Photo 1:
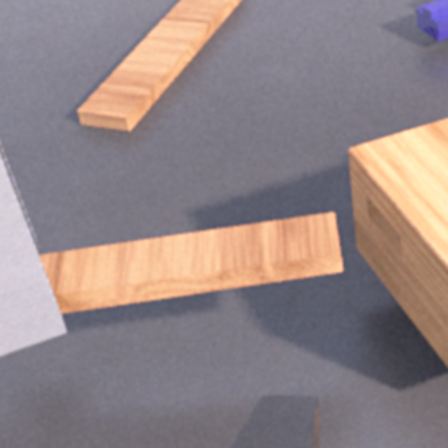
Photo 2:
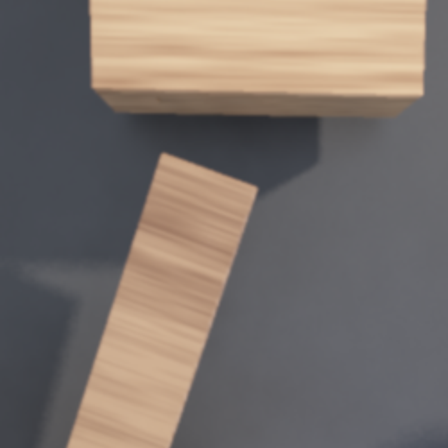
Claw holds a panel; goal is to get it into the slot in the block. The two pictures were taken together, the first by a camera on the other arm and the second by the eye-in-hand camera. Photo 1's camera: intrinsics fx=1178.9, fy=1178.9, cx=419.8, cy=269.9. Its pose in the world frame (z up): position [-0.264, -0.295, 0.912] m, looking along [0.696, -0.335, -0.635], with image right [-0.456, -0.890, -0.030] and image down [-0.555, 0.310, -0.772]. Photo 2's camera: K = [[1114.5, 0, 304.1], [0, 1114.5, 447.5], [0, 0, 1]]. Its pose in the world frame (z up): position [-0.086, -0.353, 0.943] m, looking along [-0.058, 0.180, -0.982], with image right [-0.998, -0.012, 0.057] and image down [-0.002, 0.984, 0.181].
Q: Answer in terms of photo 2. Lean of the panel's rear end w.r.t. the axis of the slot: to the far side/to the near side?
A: far side

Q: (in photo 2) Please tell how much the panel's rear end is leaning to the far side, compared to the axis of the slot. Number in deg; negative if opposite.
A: 3

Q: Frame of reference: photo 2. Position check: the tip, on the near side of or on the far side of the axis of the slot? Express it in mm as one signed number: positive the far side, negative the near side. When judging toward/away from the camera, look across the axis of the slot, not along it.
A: 0.1

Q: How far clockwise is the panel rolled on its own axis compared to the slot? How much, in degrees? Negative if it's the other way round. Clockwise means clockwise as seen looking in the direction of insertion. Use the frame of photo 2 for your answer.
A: -5

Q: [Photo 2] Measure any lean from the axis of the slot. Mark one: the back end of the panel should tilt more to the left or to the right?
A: right

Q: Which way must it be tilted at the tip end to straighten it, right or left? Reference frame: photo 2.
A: left

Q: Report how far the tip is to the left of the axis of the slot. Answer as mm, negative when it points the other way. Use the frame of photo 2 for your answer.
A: 0.1

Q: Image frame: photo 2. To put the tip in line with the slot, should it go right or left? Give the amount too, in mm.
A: right, 0.1 mm
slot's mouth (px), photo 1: x=384, y=226
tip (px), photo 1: x=338, y=241
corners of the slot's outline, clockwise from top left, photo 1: x=366, y=195, x=400, y=236, x=401, y=257, x=368, y=216
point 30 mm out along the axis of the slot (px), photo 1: x=251, y=269
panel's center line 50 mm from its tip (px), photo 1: x=98, y=276
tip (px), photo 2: x=210, y=170
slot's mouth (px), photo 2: x=210, y=101
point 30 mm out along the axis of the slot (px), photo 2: x=211, y=294
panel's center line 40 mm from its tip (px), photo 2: x=132, y=405
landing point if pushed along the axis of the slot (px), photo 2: x=210, y=101
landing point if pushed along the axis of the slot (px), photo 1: x=383, y=226

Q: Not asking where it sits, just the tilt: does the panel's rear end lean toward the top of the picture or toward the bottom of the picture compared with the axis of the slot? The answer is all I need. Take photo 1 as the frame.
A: up

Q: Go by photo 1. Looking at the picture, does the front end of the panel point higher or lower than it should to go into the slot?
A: lower

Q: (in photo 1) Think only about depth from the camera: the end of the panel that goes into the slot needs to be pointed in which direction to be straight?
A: Away from the camera

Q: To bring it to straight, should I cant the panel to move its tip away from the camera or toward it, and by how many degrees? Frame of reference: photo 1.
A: Tip away from the camera, 16°
